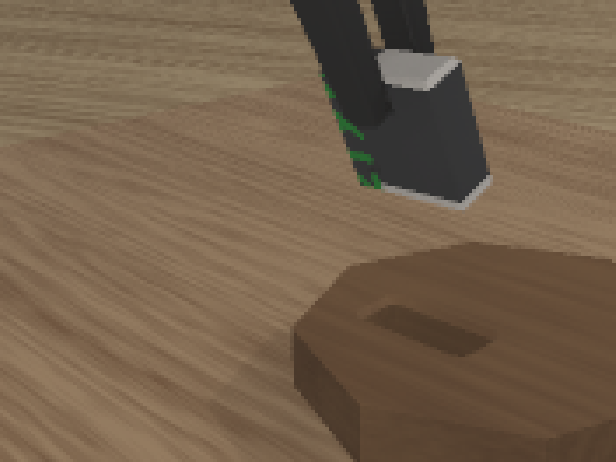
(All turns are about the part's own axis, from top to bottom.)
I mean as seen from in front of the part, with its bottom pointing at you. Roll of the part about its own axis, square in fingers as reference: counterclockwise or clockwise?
counterclockwise
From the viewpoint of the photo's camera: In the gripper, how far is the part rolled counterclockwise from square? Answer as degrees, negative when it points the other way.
-9.2
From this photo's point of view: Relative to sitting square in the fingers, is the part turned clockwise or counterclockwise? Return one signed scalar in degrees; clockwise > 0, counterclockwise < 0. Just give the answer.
+9.2
